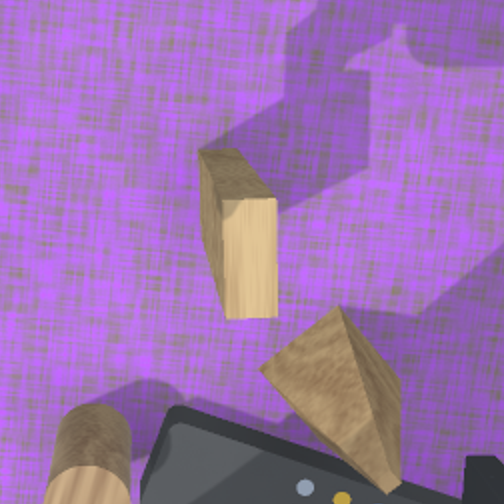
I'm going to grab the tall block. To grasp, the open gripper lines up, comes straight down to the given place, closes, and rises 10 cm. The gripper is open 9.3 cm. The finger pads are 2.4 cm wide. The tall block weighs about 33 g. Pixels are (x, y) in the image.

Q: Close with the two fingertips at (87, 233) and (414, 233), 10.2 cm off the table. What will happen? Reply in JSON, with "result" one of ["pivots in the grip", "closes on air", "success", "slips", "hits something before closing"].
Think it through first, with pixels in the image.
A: Way in: clear.
Between the pads: nothing. They close 0.2 cm short of it.
Answer: {"result": "closes on air"}
